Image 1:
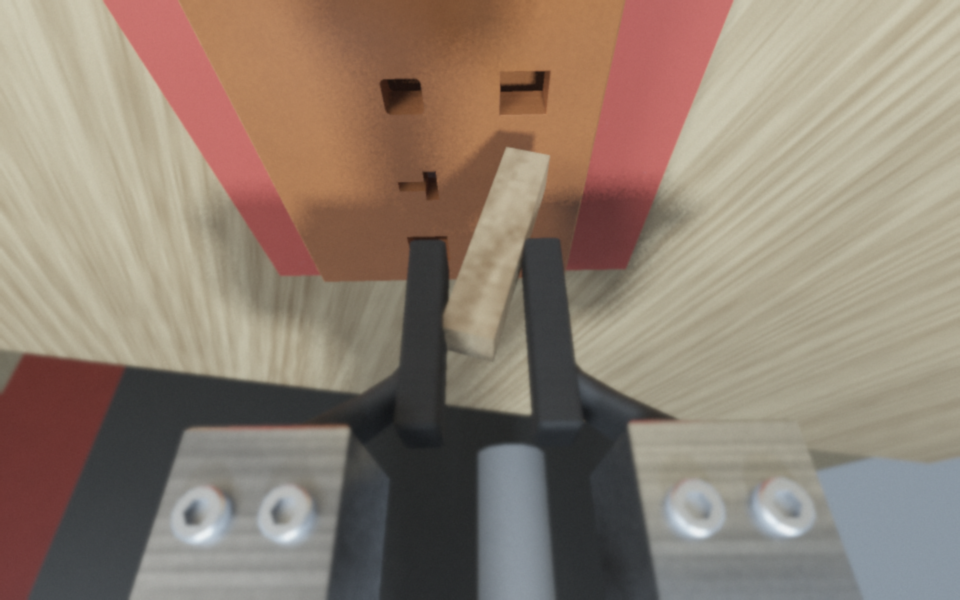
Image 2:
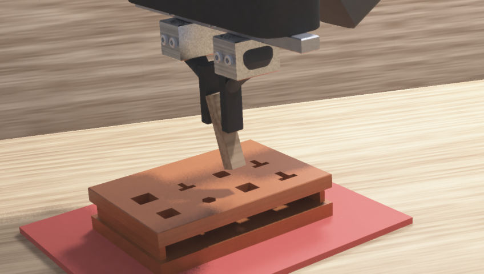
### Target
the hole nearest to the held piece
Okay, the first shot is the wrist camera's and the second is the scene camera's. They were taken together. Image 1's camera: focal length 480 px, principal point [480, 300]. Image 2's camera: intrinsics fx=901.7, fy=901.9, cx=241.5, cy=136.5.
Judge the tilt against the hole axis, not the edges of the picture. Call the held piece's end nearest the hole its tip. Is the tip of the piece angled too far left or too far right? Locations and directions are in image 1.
Too far right

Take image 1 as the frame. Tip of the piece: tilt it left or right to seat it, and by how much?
Left by 17°

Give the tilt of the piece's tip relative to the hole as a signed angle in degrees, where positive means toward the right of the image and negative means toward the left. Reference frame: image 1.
+17°

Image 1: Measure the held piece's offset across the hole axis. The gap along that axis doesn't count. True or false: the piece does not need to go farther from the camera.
True

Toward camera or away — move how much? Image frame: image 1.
6.2 mm toward the camera.

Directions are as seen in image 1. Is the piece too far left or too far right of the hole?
left

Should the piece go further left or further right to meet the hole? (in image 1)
right
